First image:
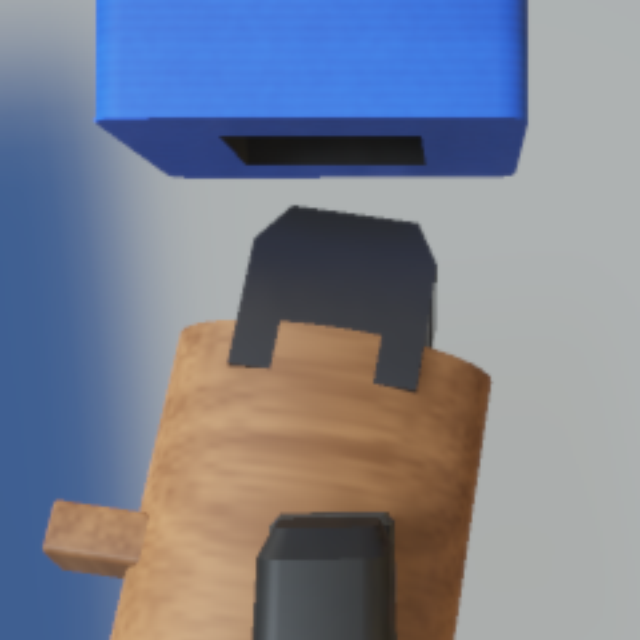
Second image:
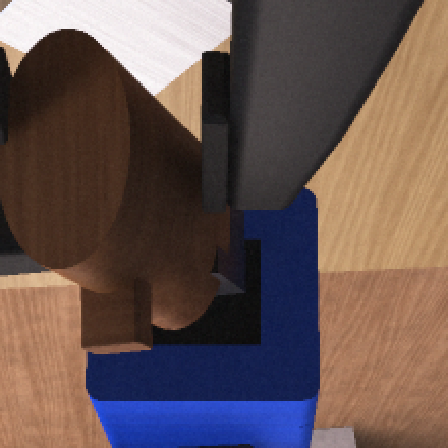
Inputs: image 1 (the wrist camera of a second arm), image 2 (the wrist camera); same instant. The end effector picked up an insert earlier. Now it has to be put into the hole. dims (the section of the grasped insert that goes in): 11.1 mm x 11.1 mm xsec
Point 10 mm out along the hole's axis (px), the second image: (199, 251)
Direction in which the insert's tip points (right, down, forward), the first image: [0.14, -0.92, 0.38]
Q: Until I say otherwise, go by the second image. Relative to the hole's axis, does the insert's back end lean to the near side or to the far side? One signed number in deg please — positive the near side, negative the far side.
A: 7
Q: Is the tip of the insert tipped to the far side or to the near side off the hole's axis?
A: Far side
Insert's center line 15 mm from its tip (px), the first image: (316, 464)
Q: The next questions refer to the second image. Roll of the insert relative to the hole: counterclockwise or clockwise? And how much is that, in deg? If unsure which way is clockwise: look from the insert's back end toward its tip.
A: 0°
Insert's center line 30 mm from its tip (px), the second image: (69, 152)
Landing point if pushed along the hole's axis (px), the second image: (206, 275)
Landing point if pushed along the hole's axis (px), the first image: (358, 152)
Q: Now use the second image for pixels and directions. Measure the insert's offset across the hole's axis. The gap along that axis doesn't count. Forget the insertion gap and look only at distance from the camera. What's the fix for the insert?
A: Move it toward the camera.
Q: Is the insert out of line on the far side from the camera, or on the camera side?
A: On the far side from the camera, 1.8 mm.
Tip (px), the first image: (358, 239)
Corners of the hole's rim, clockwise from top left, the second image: (148, 239), (260, 239), (260, 344), (145, 345)
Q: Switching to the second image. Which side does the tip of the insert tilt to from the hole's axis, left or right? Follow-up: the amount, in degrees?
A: Right, 19°
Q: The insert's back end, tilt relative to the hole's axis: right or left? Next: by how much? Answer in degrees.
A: Left, 19°
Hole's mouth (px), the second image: (203, 291)
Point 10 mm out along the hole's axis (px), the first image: (328, 307)
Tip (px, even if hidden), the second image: (203, 253)
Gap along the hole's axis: 5.7 mm
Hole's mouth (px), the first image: (328, 151)
